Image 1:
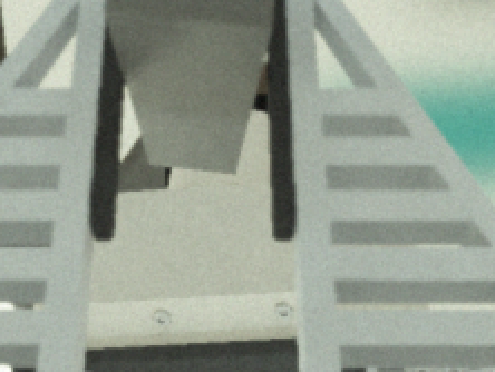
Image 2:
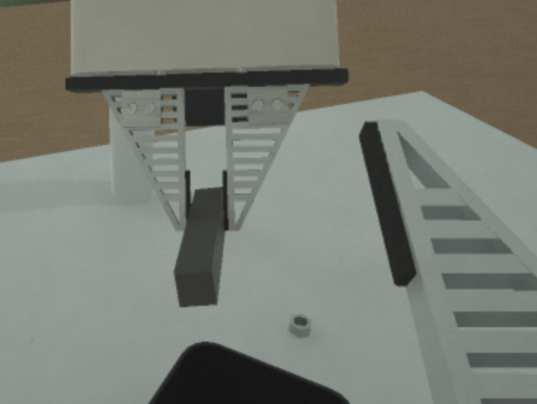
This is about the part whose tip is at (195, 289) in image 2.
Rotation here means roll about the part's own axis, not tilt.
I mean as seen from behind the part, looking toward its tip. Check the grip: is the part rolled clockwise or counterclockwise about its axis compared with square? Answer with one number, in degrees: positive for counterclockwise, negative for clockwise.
-6
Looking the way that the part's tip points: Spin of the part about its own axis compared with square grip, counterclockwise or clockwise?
Clockwise
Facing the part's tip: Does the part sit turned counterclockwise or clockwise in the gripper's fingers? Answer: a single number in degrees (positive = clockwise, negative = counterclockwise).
-6
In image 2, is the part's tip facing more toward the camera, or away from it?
Toward
